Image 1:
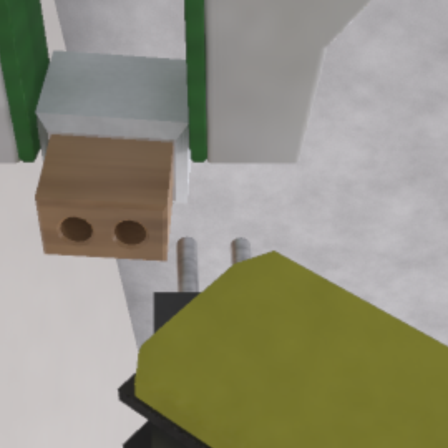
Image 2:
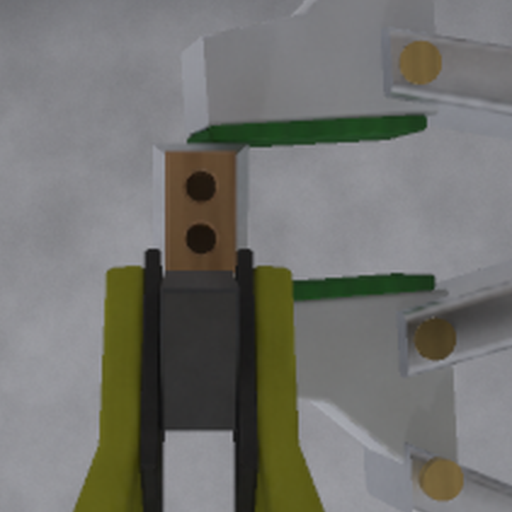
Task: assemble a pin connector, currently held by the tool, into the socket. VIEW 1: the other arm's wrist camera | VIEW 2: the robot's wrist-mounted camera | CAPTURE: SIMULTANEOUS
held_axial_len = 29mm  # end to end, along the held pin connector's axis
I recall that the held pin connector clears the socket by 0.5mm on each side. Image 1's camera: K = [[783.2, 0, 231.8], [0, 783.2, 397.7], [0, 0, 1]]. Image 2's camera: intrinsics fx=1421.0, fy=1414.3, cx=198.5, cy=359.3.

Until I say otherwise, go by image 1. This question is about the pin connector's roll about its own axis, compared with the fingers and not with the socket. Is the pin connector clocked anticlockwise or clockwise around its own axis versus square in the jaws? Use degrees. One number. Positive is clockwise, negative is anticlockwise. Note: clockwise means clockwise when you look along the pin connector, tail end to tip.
0
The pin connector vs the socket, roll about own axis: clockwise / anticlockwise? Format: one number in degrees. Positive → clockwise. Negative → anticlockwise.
0
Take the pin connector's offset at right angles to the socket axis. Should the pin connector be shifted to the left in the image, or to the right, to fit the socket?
It should be shifted to the left.
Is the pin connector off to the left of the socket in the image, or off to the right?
It's off to the right.
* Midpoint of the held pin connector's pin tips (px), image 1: (213, 245)
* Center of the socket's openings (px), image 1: (103, 233)
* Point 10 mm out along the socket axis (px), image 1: (90, 310)
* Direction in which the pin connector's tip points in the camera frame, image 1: [-0.05, -0.79, 0.60]
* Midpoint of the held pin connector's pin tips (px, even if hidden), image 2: (197, 320)
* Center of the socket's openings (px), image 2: (201, 212)
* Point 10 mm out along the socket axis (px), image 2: (201, 208)
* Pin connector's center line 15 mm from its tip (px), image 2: (198, 338)
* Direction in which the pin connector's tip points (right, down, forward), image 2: [-0.01, -0.14, 0.99]
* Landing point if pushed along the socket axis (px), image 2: (197, 319)
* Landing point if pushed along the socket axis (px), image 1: (213, 242)
